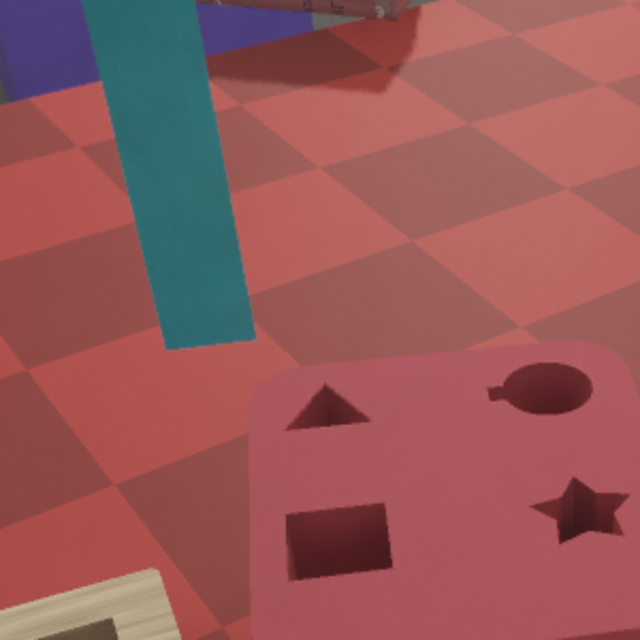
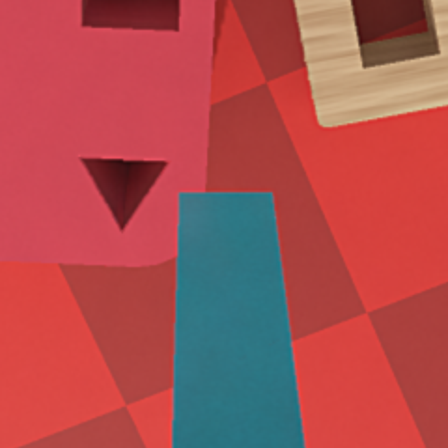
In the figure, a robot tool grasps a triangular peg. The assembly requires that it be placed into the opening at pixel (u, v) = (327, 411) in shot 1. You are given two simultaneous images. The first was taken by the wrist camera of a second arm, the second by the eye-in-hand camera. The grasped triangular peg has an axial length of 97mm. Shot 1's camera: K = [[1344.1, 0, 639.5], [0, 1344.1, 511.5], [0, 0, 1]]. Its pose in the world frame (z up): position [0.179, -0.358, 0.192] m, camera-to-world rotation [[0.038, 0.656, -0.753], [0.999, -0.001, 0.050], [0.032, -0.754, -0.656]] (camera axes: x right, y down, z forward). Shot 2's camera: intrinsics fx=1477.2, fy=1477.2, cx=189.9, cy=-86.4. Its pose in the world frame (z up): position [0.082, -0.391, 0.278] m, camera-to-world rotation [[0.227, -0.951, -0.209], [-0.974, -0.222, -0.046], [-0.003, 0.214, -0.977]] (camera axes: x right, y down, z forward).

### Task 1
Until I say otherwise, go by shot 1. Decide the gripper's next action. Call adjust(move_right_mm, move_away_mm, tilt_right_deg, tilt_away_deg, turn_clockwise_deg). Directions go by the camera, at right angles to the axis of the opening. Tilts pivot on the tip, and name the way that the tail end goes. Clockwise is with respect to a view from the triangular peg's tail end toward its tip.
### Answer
adjust(16.6, 2.8, 0, 0, 3)
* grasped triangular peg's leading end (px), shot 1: (210, 331)
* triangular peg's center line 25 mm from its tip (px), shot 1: (181, 192)
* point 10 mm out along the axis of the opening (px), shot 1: (320, 364)
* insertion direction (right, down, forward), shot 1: [-0.03, 0.75, 0.66]
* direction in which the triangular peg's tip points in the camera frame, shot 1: [-0.03, 0.75, 0.66]
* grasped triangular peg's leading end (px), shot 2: (225, 217)
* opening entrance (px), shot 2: (123, 183)
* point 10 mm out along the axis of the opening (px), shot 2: (121, 208)
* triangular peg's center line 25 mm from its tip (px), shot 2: (229, 292)
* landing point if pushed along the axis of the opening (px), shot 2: (222, 164)
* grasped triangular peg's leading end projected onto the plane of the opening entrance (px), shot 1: (232, 435)
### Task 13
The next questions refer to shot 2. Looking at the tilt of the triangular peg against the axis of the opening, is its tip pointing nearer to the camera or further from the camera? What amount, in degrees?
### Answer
0°
